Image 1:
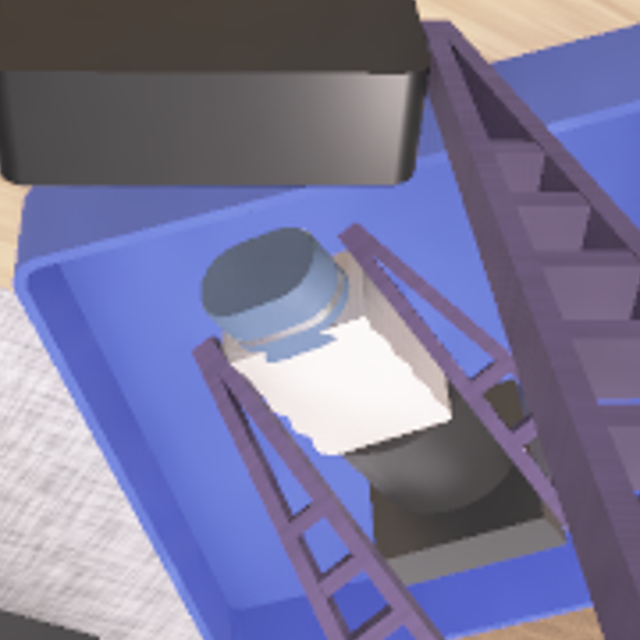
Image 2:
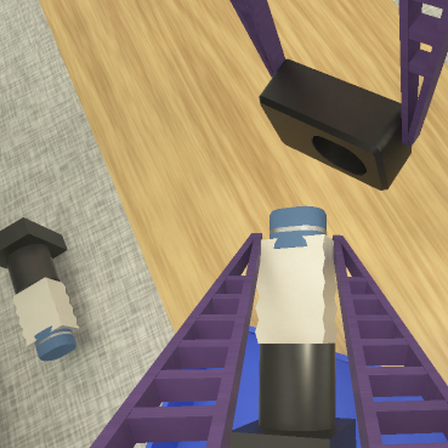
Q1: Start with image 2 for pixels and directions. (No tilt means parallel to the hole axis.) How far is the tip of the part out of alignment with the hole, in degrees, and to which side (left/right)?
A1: 31 degrees, left
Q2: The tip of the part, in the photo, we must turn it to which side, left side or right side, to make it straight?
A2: right
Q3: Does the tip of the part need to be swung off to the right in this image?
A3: Yes.
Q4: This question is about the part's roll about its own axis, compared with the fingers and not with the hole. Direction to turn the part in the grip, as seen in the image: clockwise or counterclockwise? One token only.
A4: clockwise
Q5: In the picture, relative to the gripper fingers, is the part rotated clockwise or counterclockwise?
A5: It's rotated counterclockwise.
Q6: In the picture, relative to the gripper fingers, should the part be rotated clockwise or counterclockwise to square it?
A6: It should be rotated clockwise.
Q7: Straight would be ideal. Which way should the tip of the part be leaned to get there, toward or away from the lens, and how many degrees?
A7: Toward the lens, 10°
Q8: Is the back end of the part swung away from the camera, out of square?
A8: No
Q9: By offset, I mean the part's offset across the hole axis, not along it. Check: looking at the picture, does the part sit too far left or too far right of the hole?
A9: Too far left
